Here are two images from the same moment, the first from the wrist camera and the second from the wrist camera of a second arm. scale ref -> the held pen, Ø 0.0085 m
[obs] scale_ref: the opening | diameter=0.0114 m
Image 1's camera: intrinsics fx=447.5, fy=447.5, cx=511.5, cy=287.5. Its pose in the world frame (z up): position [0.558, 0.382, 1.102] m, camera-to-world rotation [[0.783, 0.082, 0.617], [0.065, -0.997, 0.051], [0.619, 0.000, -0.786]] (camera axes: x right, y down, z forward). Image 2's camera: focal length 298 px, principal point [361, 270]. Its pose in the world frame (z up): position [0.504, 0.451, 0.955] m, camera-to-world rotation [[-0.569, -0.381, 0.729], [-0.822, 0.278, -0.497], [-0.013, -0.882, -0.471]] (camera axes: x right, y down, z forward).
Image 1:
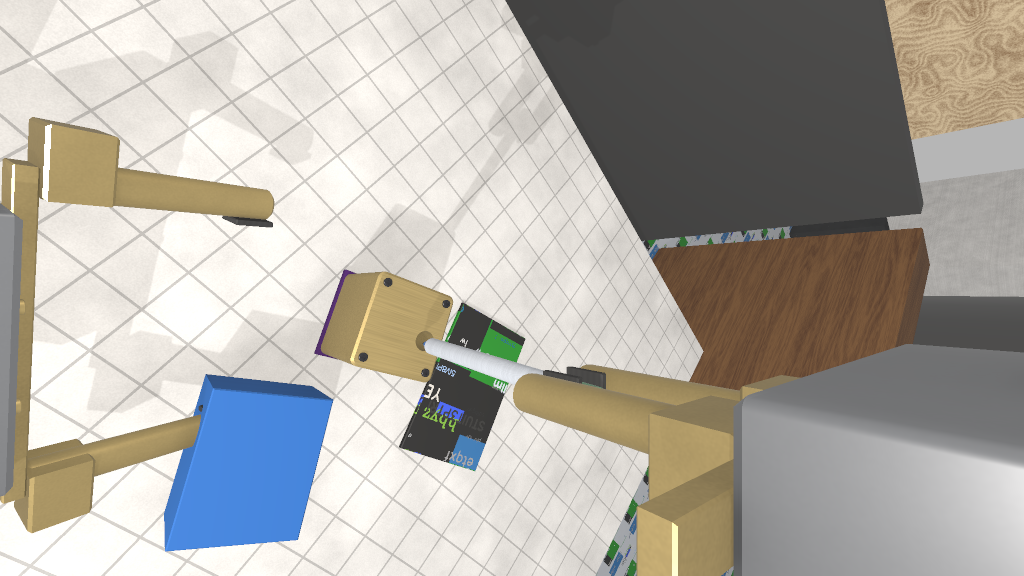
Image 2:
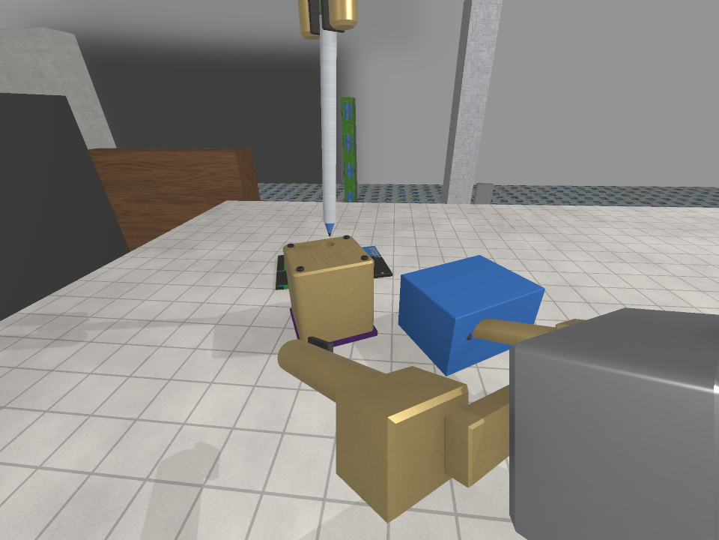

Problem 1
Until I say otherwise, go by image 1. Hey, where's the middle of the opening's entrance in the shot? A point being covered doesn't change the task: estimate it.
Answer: [424, 341]
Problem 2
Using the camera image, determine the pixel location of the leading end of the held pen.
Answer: [423, 343]
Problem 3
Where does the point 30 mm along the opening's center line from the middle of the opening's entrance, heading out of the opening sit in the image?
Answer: [451, 346]
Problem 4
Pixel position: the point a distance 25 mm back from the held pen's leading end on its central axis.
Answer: [444, 350]
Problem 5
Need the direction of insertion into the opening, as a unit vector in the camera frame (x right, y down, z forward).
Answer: [-0.62, 0.00, 0.79]
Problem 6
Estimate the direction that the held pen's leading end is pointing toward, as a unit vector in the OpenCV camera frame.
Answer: [-0.58, -0.04, 0.81]
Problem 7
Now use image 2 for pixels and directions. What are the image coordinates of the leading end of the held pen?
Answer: [329, 236]
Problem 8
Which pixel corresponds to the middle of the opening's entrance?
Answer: [326, 244]
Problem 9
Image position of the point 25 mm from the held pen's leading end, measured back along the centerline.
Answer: [329, 200]
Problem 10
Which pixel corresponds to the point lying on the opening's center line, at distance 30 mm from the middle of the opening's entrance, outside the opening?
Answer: [323, 202]
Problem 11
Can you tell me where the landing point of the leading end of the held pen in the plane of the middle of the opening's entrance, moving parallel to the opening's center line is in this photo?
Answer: [330, 246]
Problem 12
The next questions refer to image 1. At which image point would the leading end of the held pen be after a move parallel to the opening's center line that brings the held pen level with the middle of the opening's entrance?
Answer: [417, 342]
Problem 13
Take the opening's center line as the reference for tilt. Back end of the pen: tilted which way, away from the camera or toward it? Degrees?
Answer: Toward the camera, 2°
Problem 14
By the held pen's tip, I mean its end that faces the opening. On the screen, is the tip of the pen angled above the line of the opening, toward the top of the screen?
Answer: Yes
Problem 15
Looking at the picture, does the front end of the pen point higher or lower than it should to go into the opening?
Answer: higher
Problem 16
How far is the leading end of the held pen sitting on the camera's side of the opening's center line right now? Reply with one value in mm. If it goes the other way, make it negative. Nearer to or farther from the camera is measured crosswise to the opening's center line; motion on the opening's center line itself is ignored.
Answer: +4.5
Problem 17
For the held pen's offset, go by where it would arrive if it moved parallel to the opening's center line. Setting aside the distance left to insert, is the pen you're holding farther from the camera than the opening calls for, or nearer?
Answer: Nearer
